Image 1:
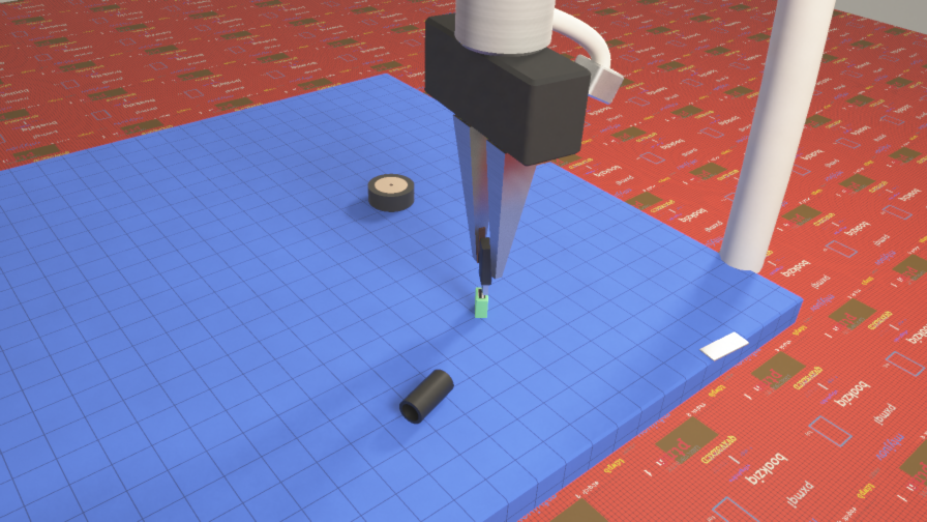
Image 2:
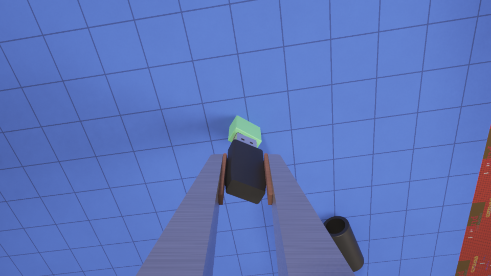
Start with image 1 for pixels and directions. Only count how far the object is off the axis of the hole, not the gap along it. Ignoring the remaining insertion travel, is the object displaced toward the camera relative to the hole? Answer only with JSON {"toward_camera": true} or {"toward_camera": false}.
{"toward_camera": false}
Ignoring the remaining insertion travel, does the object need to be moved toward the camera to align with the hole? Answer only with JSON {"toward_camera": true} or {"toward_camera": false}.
{"toward_camera": true}
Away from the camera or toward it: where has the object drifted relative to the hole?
Away from it
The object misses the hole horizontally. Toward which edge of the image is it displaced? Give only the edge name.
right
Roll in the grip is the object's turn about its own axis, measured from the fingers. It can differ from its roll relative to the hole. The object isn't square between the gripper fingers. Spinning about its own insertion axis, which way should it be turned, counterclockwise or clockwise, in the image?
counterclockwise
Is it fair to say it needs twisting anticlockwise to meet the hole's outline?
No
